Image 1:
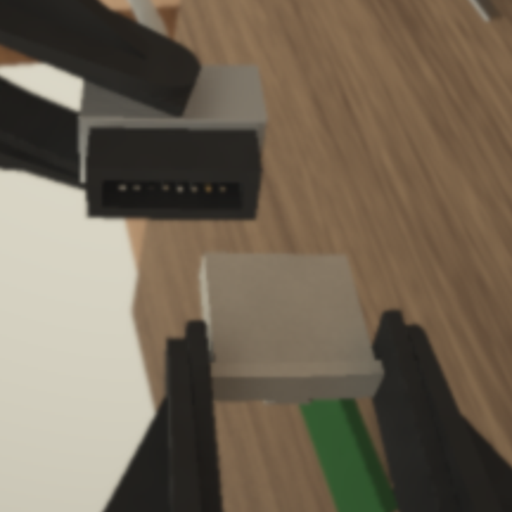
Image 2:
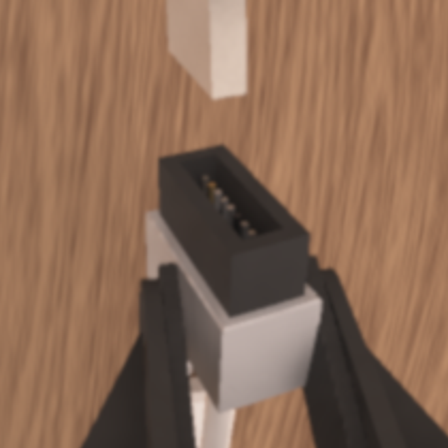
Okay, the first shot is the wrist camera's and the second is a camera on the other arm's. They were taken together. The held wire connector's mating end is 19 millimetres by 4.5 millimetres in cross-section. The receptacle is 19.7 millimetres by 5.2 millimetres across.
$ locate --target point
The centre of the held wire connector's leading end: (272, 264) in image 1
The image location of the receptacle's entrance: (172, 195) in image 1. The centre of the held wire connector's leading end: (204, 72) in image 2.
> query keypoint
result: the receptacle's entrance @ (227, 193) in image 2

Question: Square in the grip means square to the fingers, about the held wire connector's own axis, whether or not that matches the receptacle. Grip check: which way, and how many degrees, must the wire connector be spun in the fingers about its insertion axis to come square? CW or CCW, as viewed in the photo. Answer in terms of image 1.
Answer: CCW 4°
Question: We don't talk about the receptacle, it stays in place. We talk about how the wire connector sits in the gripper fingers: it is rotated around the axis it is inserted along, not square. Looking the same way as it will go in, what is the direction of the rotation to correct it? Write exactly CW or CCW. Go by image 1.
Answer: CCW
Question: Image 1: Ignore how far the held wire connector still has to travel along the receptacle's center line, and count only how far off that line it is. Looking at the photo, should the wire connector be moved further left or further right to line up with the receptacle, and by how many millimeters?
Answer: Further left, 12.7 mm
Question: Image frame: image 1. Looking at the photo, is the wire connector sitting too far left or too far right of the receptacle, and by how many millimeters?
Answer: Too far right, 12.7 mm
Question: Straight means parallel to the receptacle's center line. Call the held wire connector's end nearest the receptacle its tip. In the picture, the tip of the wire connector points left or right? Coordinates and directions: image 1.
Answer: left
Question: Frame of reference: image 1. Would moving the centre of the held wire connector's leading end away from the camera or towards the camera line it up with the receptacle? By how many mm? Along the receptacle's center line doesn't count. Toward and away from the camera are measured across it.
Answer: 4.2 mm towards
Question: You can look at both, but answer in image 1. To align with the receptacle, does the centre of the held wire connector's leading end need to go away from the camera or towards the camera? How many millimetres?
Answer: 4.2 mm towards
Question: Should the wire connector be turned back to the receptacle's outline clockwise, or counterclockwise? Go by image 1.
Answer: counterclockwise
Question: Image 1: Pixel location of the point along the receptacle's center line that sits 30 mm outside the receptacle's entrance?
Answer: (176, 370)
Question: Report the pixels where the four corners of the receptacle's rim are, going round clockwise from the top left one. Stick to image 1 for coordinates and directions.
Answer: (101, 180), (245, 182), (242, 209), (101, 207)
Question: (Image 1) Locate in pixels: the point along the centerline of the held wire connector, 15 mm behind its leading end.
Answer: (288, 352)
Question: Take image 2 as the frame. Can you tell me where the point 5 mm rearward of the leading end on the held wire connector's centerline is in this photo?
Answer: (203, 36)
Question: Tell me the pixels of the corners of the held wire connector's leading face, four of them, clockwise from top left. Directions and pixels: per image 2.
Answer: (168, 52), (198, 47), (246, 94), (212, 100)
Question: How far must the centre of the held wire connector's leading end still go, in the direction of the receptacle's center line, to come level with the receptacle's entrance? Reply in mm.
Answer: 10.8 mm
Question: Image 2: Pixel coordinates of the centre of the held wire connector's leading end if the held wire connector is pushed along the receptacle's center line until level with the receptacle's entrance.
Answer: (205, 143)
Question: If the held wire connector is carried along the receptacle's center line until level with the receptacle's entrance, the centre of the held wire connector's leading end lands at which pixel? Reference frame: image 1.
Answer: (264, 208)
